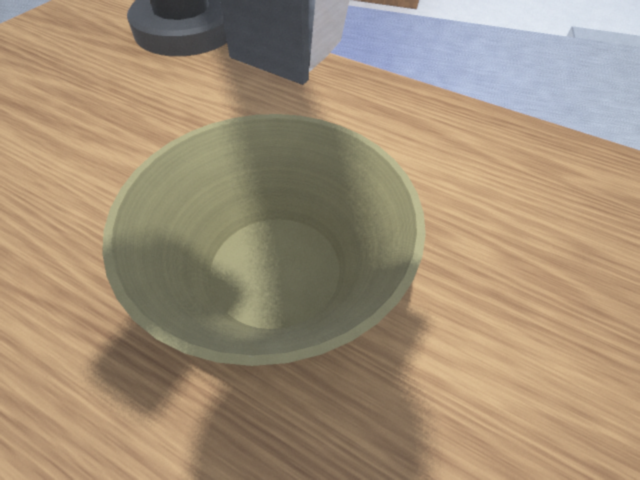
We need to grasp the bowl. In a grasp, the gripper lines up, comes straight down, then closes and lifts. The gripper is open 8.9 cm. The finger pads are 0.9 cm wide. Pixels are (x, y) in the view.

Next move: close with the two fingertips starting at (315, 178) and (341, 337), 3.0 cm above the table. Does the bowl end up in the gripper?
No.

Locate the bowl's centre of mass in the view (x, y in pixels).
(272, 249)
